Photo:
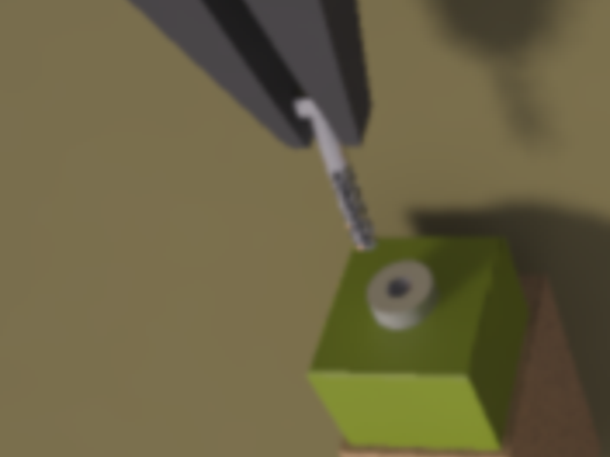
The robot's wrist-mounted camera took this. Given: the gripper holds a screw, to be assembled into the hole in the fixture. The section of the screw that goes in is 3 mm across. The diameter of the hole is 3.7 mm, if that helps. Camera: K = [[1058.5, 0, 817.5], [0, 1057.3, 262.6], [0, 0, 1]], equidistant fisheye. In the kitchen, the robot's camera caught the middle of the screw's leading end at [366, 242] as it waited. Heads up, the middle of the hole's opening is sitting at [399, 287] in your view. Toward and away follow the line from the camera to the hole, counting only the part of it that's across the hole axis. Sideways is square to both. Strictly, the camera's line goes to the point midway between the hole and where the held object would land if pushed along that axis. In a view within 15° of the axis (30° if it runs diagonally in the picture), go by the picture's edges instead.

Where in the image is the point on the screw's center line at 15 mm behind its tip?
[331, 143]

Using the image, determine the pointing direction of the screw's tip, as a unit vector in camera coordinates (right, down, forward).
[0.00, 0.73, 0.69]

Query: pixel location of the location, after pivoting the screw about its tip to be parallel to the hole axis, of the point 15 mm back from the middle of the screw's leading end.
[326, 151]

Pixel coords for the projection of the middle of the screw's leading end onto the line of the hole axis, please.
[372, 225]

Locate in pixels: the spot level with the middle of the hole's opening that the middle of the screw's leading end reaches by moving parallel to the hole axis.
[394, 303]

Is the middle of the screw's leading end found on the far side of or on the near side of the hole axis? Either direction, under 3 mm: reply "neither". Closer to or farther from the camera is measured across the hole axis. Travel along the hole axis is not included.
neither

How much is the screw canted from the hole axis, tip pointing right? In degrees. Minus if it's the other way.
-3

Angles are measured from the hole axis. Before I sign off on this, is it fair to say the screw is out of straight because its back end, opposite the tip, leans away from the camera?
Yes

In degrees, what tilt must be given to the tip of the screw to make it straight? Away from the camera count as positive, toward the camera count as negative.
+4°

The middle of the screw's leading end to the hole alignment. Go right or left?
Right

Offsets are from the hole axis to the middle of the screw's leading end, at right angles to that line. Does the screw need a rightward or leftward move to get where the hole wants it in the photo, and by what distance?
Rightward, 1.5 mm

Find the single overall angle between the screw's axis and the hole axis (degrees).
5°
